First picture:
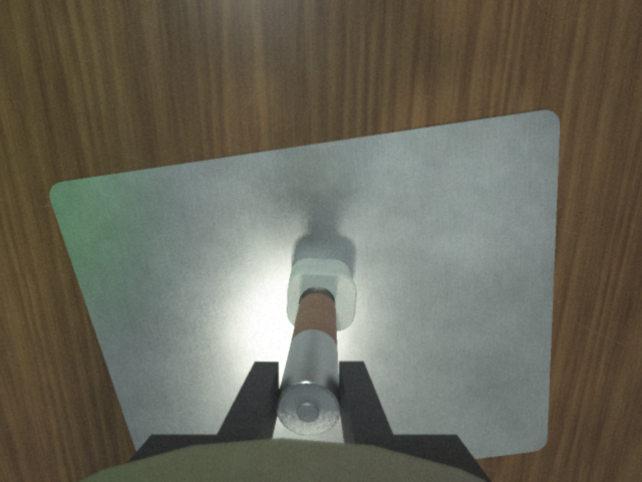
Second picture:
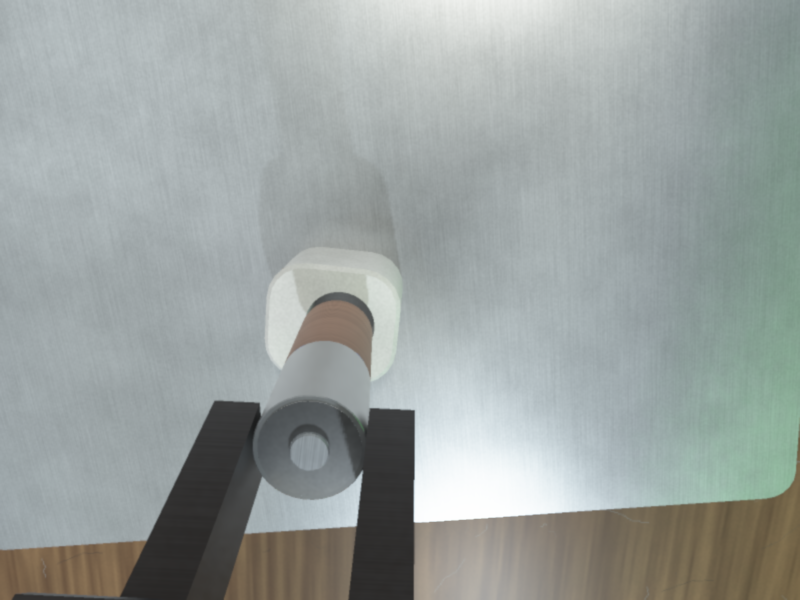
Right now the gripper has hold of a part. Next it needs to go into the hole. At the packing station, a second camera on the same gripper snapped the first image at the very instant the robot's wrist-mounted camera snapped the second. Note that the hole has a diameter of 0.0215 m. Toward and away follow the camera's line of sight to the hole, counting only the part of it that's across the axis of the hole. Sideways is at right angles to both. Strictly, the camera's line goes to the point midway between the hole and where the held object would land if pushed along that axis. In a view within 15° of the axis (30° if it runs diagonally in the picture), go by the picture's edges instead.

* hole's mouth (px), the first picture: [317, 303]
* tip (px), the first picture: [317, 310]
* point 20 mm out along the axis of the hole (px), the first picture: [317, 320]
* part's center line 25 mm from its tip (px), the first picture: [314, 334]
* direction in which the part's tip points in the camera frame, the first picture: [0.05, -0.24, 0.97]
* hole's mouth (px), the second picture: [339, 325]
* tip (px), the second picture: [336, 334]
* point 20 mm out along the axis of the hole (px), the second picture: [330, 347]
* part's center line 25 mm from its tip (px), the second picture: [329, 364]
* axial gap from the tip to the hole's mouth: 9 mm
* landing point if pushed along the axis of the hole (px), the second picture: [340, 326]
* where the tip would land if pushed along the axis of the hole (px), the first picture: [316, 303]
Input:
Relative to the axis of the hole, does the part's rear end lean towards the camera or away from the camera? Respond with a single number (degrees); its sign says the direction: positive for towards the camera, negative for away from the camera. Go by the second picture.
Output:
+2
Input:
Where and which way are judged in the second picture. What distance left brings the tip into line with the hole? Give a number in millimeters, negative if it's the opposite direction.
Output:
0
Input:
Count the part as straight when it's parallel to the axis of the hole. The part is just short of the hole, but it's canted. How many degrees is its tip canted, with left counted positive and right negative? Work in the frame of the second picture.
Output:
+3°
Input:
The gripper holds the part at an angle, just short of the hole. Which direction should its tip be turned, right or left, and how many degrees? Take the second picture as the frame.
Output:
Right, 3 degrees
